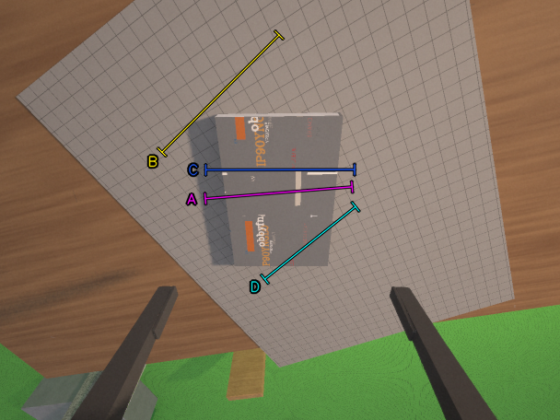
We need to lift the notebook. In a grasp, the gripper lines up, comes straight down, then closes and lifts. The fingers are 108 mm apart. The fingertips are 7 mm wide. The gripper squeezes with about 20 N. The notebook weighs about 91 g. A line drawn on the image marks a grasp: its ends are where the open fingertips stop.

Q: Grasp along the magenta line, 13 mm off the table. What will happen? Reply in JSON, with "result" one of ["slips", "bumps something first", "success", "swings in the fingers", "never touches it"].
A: {"result": "never touches it"}
